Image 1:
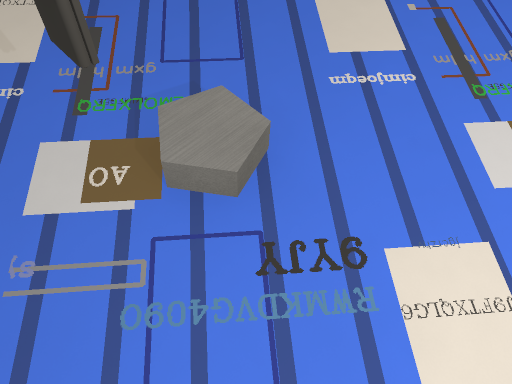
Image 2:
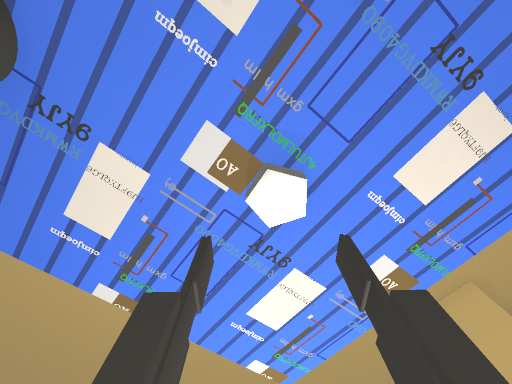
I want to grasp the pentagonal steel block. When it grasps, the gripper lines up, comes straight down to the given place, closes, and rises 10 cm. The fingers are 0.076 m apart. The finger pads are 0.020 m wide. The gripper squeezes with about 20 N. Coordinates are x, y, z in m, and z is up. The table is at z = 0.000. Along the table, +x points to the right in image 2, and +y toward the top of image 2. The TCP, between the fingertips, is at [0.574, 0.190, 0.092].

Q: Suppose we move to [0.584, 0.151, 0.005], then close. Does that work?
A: No

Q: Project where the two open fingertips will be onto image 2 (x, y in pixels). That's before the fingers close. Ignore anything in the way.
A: [239, 227] and [313, 226]

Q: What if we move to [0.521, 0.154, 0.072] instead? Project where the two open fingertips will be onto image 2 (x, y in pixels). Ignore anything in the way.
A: [150, 271] and [251, 270]

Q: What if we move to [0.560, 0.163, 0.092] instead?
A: [193, 282] and [309, 281]

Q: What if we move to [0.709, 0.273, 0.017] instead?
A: [396, 100] and [495, 98]

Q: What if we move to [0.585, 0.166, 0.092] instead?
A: [231, 278] and [348, 277]
